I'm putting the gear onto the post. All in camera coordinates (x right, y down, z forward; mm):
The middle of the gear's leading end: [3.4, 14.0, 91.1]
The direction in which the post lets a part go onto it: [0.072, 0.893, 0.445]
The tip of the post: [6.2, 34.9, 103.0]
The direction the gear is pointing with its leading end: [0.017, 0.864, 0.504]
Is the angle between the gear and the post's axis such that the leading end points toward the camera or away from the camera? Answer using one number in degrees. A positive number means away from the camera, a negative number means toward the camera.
4
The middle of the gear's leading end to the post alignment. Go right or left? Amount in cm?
right, 0.10 cm
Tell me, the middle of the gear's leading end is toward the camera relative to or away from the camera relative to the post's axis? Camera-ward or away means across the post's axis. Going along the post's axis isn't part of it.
toward
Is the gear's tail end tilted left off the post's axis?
no
